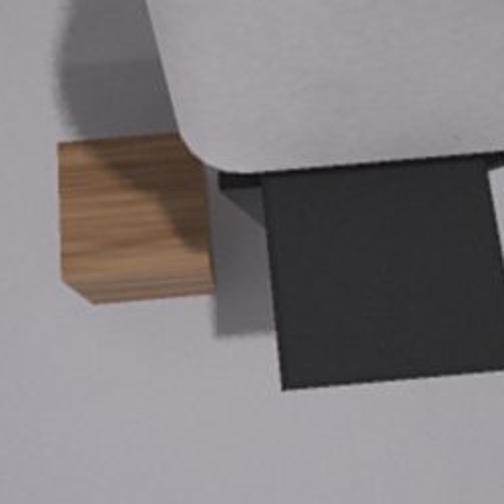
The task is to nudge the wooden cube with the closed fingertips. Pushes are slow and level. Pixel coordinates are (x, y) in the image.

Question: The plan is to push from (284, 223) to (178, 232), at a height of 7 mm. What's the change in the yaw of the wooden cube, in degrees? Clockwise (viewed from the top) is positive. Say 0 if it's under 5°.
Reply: 0

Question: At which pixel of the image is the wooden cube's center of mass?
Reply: (142, 223)

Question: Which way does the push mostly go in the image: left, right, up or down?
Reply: left
